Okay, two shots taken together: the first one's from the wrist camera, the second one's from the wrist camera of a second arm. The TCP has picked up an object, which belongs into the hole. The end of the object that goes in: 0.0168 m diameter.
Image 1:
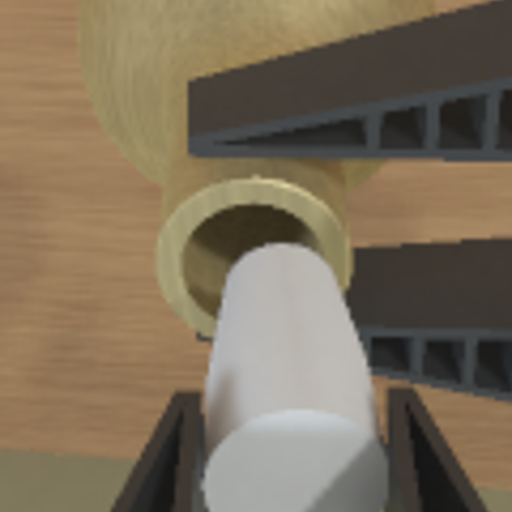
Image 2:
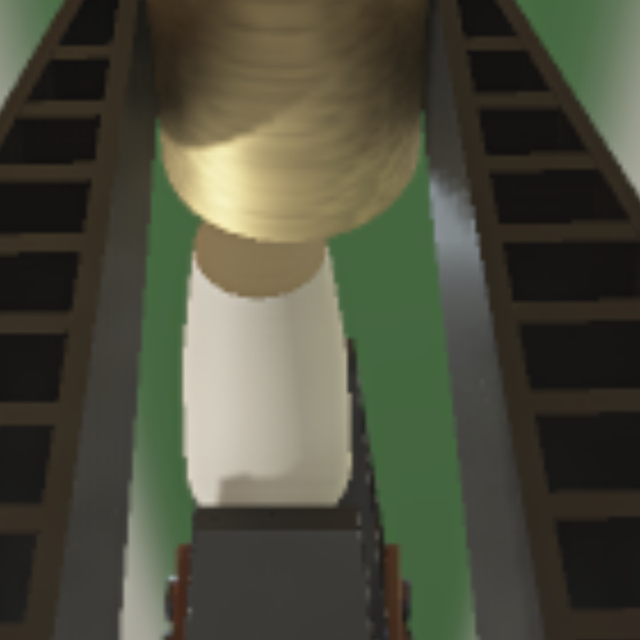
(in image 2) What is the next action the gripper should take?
Swing the object's back end 2 degrees away from the viewer, pivoting on its tip. Shift the object 3.2 mm to the right and 3.2 mm away from the viewer. Then push it straight in.
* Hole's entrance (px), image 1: (253, 267)
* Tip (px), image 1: (280, 292)
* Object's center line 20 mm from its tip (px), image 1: (289, 396)
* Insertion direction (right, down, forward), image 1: [-0.01, -0.59, 0.81]
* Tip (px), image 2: (260, 245)
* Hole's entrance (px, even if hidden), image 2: (290, 142)
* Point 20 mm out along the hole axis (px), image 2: (294, 278)
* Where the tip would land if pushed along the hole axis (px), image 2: (257, 169)
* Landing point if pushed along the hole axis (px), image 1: (280, 245)
